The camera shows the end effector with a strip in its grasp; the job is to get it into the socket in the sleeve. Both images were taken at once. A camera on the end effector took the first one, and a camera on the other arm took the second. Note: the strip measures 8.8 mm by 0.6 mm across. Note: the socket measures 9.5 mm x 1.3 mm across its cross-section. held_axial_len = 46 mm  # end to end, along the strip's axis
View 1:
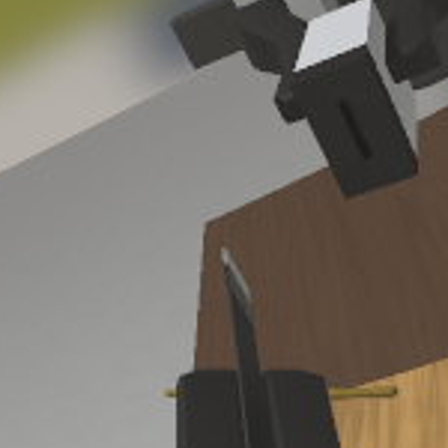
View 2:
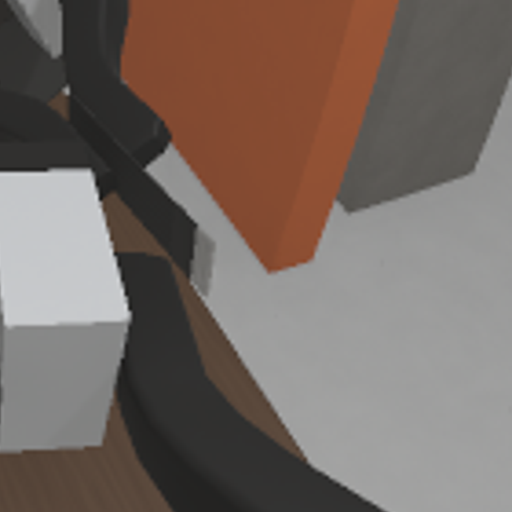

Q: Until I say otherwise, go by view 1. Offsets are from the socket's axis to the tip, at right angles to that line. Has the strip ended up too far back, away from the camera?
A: Yes
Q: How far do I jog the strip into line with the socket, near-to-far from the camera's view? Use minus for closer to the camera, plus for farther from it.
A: -26.3 mm
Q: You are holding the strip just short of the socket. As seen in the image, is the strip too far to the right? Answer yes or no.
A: No
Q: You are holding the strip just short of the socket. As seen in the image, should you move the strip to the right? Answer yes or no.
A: Yes
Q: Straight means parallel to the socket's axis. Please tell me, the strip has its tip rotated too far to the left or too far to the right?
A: Too far to the left.
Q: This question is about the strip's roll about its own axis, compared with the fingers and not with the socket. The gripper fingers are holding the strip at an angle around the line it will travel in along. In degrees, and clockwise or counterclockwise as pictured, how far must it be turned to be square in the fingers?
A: 30 degrees, clockwise
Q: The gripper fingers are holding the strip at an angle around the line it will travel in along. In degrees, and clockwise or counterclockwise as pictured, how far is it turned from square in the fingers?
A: 30 degrees, counterclockwise
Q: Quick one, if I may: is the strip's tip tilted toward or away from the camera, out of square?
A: Away
